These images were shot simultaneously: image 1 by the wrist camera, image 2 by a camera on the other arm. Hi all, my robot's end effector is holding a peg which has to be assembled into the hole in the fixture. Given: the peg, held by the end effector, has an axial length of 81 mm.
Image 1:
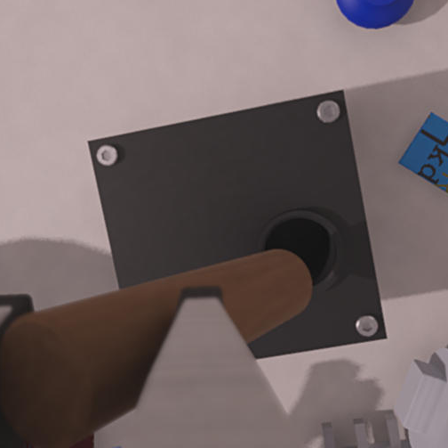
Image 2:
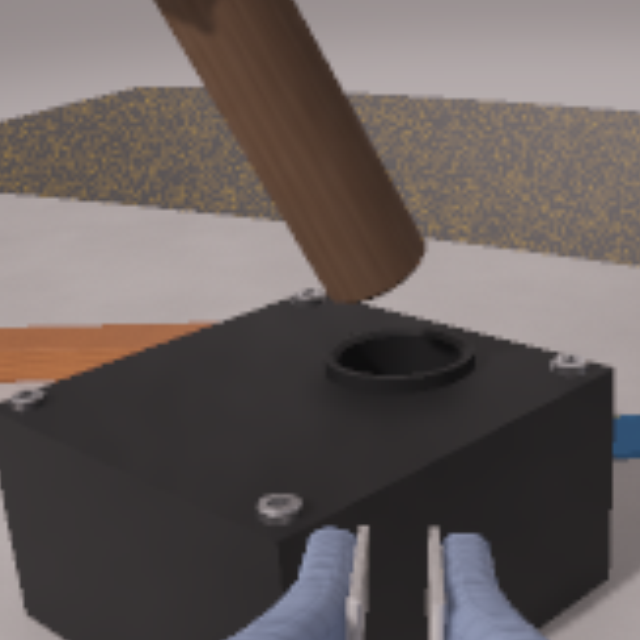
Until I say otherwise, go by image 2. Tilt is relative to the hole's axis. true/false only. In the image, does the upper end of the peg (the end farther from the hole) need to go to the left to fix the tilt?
false

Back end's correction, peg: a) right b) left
a

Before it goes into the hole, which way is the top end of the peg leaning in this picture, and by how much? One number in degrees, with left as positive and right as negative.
24°

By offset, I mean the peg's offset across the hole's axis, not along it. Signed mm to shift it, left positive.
-2.8 mm

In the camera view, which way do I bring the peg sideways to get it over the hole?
To the right

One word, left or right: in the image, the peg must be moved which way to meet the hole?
right

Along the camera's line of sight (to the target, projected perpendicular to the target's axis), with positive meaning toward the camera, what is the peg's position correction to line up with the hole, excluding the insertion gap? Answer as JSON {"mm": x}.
{"mm": -6.8}

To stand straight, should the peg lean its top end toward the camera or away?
away

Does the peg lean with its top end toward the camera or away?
toward
